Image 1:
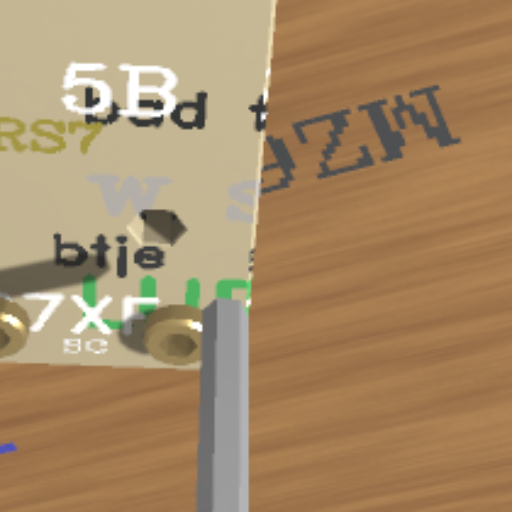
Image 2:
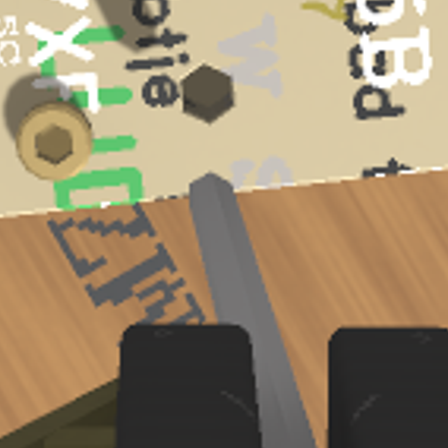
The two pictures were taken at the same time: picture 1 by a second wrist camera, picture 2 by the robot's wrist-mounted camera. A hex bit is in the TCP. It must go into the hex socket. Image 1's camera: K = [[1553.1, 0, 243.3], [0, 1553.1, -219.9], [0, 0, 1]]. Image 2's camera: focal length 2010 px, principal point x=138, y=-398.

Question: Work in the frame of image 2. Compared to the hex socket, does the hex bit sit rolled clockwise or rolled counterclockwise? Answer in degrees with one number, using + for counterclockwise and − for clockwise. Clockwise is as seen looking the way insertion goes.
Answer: -7
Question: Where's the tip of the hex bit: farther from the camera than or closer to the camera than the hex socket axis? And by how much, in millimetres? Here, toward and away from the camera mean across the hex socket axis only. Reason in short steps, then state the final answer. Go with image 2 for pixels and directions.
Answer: Image 2: tip at x=210, y=194, hex socket at x=206, y=92
Image 1: tip at x=225, y=311, hex socket at x=156, y=228
Let g be the gap along the axis, d the offset away from image 2's camera, and s the offset to the right in image 2
s ≈ -0.2 mm
In image 2 it looks 6.9 mm out along the axis: 0.25 g + 0.97 d = 6.9
In image 1 it looks 5.5 mm out along the axis: 0.75 g + 0.02 d - 0.66 s = 5.5
Solving: g = 7.0 mm, d = 5.3 mm
So: 5.3 mm farther
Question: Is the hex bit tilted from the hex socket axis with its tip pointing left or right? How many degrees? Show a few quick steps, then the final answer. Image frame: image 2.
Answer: Tip at x=210, y=194
30 mm back along its center line: x=255, y=354
If it were straight, that would be at x=220, y=360
The difference has a component of 34.9 px right
At about 18.07 px/mm, that's 34.9 / 18.07 = 1.9 mm
Its rear end leans asin(1.9 / 30) = 4° that way, so its tip points left
So: 4° left
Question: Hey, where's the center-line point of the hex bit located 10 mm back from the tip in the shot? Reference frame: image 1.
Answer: x=223, y=427
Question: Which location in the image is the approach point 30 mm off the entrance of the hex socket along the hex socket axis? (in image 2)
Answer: x=215, y=222
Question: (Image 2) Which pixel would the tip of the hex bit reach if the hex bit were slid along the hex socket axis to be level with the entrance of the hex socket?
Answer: x=208, y=165
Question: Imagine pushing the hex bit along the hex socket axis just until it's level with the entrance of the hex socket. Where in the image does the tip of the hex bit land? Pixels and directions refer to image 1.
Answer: x=226, y=235
